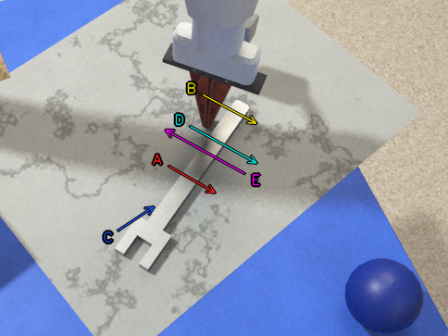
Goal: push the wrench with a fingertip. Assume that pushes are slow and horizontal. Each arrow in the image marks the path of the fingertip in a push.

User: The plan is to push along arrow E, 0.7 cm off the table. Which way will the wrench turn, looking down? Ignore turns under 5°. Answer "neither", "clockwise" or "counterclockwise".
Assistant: counterclockwise
